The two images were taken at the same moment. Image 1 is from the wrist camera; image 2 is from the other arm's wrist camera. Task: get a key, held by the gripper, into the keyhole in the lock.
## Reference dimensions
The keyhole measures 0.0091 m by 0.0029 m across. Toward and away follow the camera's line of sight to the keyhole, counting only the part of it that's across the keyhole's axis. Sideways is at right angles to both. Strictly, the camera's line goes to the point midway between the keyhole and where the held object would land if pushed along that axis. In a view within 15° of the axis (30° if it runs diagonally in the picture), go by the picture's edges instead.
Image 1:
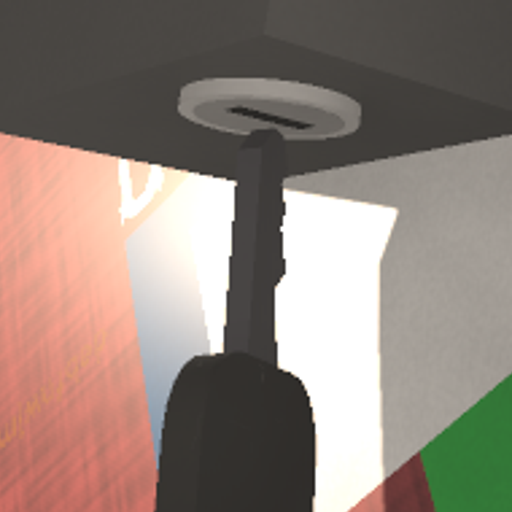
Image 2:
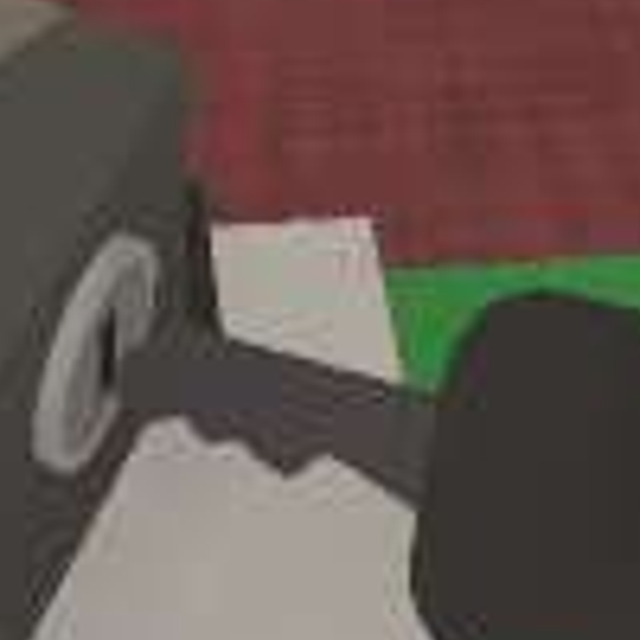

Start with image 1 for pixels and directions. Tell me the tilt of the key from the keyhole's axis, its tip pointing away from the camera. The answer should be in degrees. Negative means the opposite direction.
+6
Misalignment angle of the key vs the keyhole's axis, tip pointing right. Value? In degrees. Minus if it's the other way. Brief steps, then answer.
Tip at (268, 133)
30 mm back along its center line: (247, 445)
If it were straight, that would be at (221, 448)
The difference has a component of 25.1 px right
At about 11.58 px/mm, that's 25.1 / 11.58 = 2.2 mm
Its tail end leans asin(2.2 / 30) = 4° that way, so its tip points left
Answer: -4
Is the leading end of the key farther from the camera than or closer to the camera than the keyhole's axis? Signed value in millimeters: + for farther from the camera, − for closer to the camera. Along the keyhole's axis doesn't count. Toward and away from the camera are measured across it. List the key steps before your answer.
Image 1: tip at (268, 133), keyhole at (270, 118)
Image 2: tip at (121, 371), keyhole at (107, 356)
Let g be the gap along the axis, d the offset away from image 1's camera, and s the offset to the right in image 1
s ≈ 0.0 mm
In image 1 it looks 1.5 mm out along the axis: 0.97 g + 0.24 d = 1.5
In image 2 it looks 0.6 mm across the axis (down is positive): 1.0 d - 0.01 s = 0.6
Solving: g = 1.4 mm, d = 0.6 mm
Answer: +0.6
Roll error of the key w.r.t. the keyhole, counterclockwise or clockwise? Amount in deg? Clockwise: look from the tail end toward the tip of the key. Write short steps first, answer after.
Across its tip, its midline runs from (256, 134) to (279, 132)
Matched to the keyhole, that would run from (261, 136) to (275, 130)
So it's rolled about 34° clockwise
Answer: 34 degrees clockwise
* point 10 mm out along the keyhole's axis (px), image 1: (255, 217)
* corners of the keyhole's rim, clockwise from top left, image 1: (221, 110), (239, 105), (317, 125), (299, 129)
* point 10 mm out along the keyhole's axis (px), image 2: (232, 407)
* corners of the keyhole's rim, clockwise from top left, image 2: (114, 301), (116, 378), (99, 409), (97, 332)
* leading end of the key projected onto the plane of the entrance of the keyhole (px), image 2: (104, 364)
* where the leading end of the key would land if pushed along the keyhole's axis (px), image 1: (270, 119)
